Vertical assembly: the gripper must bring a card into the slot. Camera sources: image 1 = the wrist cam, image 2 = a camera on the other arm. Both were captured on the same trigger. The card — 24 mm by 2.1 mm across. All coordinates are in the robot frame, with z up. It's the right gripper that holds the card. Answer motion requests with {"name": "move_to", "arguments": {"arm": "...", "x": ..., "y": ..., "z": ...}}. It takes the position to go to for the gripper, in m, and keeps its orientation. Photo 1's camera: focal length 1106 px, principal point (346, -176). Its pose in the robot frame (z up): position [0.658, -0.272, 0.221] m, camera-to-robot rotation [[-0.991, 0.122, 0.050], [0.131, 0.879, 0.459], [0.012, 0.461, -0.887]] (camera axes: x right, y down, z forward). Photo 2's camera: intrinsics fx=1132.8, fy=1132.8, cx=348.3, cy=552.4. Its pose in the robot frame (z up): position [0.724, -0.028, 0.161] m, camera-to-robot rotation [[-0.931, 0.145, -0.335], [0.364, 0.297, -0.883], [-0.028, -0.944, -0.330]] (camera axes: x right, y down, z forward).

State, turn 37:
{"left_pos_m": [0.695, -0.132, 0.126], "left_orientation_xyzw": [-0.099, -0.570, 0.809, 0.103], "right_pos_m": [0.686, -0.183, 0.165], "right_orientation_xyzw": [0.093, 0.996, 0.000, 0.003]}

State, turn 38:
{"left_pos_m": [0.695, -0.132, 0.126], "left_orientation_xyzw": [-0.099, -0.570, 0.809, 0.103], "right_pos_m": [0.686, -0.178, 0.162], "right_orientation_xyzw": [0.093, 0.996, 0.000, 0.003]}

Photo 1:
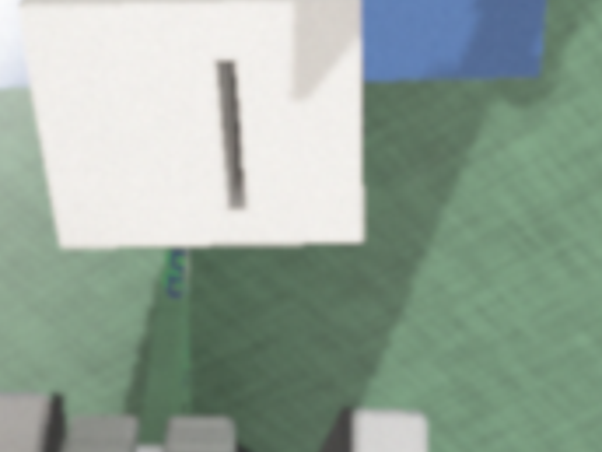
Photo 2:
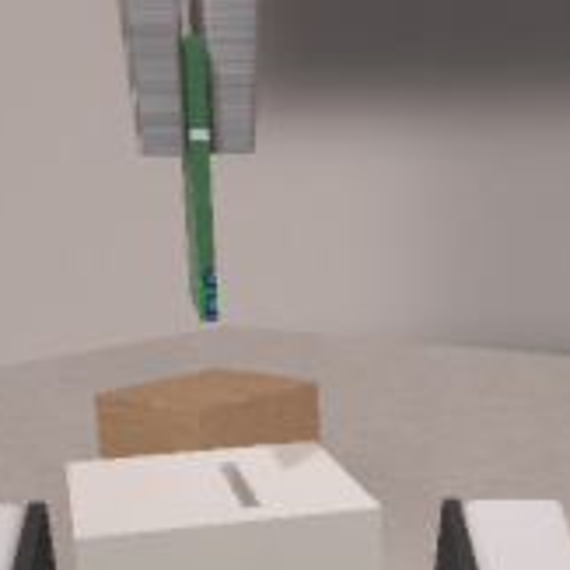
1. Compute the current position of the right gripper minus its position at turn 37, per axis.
[0.000, 0.005, -0.003]
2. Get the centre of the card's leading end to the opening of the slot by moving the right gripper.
{"name": "move_to", "arguments": {"arm": "right", "x": 0.682, "y": -0.180, "z": 0.137}}
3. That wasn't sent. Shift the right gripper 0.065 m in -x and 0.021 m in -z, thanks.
{"name": "move_to", "arguments": {"arm": "right", "x": 0.621, "y": -0.178, "z": 0.141}}
